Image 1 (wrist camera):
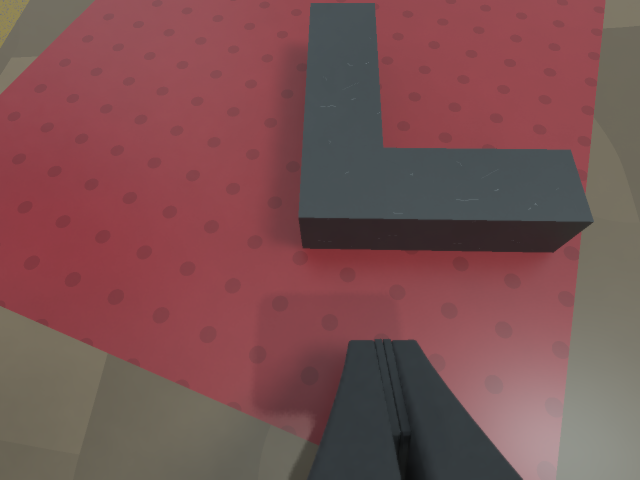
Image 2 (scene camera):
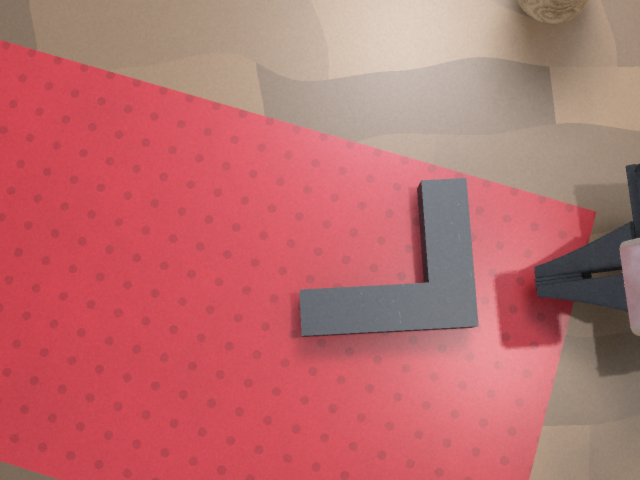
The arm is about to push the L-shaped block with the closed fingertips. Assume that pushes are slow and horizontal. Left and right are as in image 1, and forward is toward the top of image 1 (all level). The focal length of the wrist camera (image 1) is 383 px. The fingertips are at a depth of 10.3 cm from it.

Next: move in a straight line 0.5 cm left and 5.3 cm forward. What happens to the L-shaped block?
It slides, and turns clockwise by about 5° (seen from above).
